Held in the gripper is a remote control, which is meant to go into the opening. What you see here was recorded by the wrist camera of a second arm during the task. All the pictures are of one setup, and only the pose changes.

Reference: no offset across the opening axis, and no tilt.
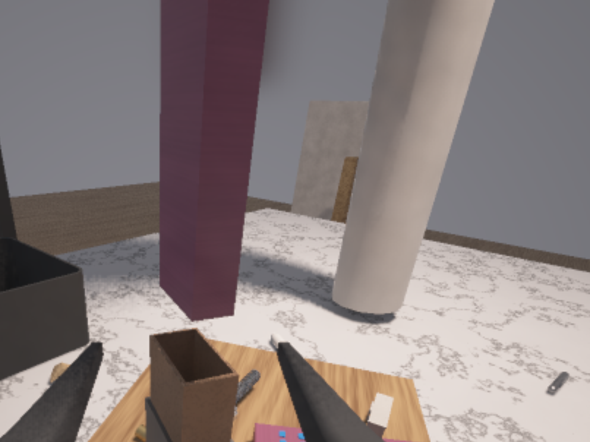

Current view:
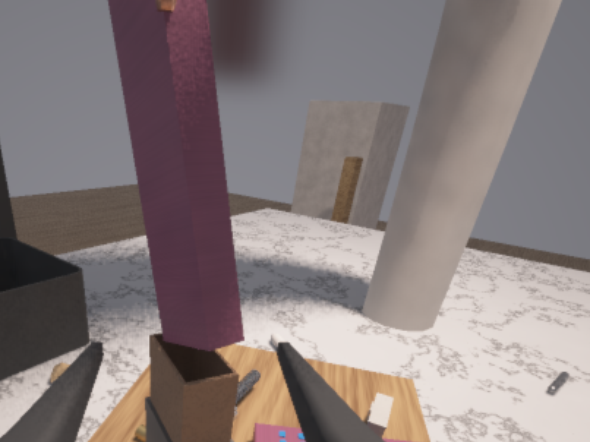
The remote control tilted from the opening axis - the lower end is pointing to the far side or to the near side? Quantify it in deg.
Near side, 17°
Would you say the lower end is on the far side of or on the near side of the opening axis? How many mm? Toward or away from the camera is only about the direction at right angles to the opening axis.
Near side, 0.6 mm

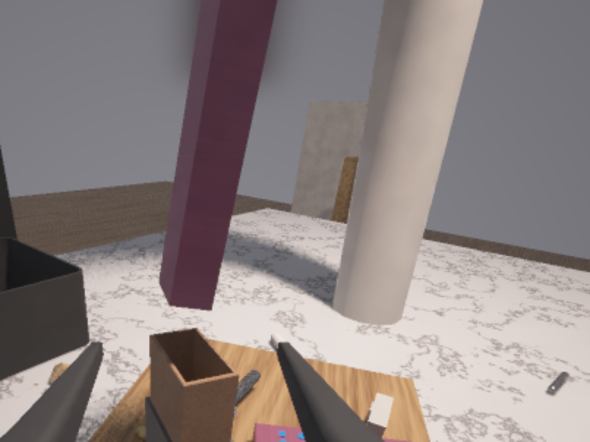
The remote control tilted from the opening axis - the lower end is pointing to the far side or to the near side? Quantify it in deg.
Near side, 8°
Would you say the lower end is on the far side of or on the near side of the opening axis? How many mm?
Far side, 10.0 mm

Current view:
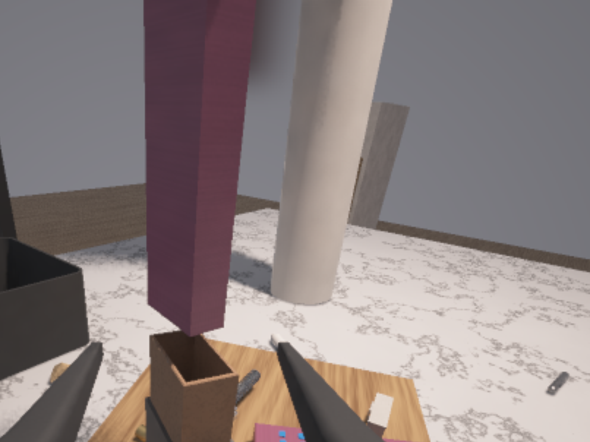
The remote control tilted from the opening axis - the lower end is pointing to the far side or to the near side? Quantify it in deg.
0°
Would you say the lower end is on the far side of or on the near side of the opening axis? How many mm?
Far side, 11.0 mm

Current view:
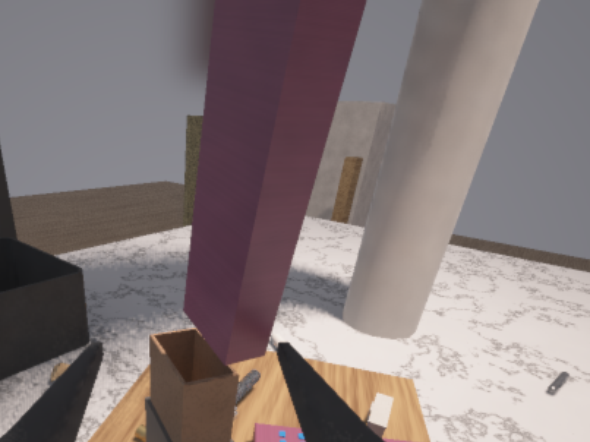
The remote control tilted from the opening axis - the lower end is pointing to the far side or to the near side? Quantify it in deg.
Far side, 8°
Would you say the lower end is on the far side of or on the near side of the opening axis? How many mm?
Near side, 7.9 mm

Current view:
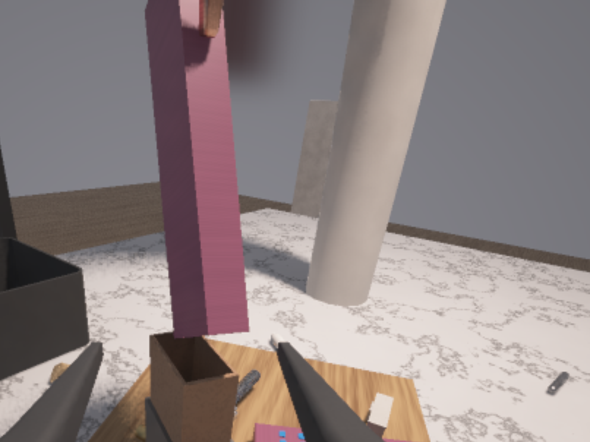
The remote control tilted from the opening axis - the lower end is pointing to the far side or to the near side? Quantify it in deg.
Near side, 29°
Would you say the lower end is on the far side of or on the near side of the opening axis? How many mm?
Near side, 4.1 mm

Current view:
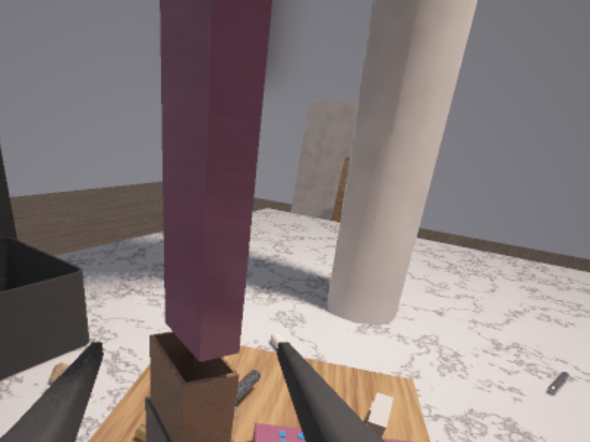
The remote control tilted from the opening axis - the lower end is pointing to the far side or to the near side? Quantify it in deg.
Near side, 1°
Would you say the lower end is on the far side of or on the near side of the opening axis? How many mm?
Near side, 2.4 mm
